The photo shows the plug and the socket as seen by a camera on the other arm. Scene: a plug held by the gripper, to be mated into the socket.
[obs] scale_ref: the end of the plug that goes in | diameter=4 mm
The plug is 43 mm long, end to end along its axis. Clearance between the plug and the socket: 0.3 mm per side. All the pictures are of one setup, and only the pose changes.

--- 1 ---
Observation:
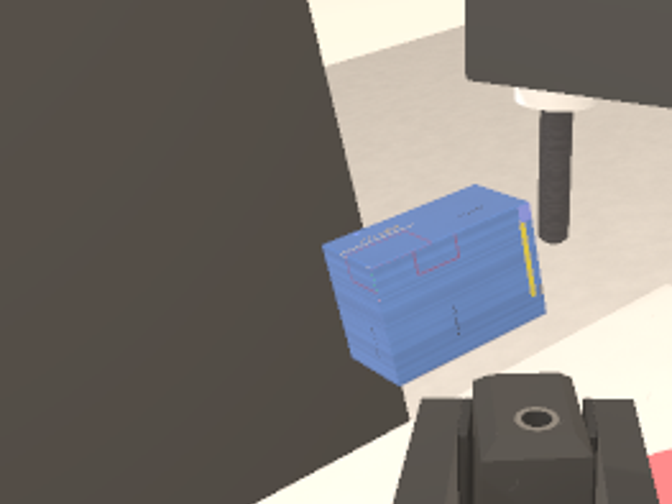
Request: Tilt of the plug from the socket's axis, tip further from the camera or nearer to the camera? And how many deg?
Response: Further, 2 degrees
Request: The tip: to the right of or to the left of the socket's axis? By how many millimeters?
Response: Right, 1 mm
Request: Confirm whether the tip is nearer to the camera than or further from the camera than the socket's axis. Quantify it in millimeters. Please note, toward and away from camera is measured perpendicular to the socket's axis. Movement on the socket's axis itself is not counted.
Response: Nearer, 3 mm
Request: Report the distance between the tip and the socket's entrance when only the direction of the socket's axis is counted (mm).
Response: 29 mm

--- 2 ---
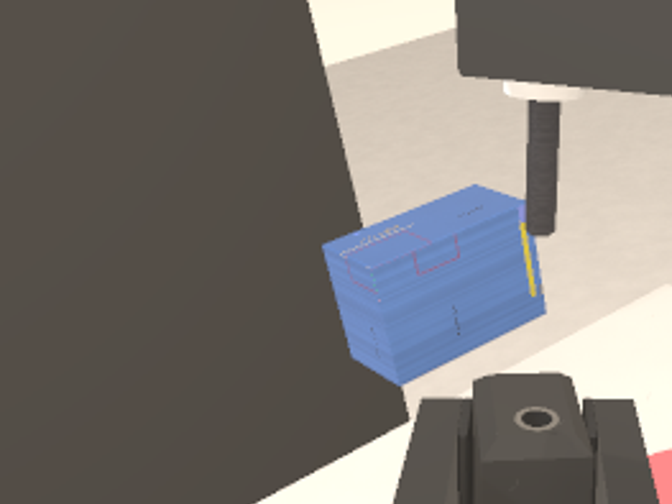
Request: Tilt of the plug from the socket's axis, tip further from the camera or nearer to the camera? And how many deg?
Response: Nearer, 3 degrees
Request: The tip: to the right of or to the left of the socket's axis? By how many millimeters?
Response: 0 mm
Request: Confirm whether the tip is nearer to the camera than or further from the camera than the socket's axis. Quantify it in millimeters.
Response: Nearer, 1 mm
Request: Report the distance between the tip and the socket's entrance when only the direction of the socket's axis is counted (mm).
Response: 29 mm

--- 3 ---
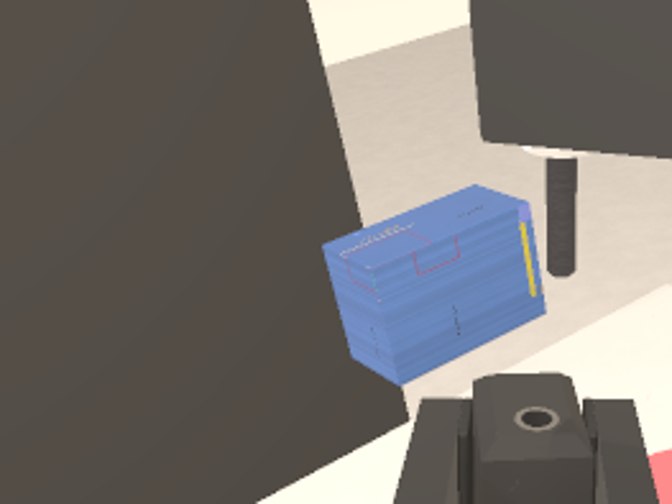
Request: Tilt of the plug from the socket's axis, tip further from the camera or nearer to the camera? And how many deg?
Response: Further, 2 degrees
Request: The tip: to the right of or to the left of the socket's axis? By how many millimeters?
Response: Right, 3 mm
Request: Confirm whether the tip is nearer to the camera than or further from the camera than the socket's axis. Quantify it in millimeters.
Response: Further, 3 mm
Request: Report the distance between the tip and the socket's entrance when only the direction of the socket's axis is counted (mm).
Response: 22 mm
